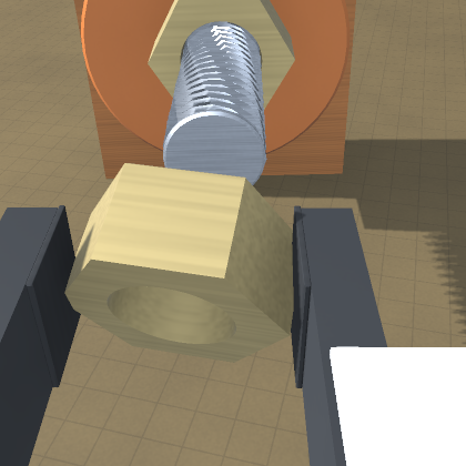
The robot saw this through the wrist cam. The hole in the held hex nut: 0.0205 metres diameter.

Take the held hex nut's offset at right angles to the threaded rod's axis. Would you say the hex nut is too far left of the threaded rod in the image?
Yes

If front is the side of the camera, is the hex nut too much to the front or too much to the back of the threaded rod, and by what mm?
Too much to the back, 5 mm.

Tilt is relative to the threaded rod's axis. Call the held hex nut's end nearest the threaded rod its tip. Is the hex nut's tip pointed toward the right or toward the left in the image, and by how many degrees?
Toward the right, 8°

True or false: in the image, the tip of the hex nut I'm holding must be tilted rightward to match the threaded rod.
False

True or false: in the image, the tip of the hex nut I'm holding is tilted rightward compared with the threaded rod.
True

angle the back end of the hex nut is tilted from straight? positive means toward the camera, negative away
-22°

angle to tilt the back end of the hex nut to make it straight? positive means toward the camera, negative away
+22°
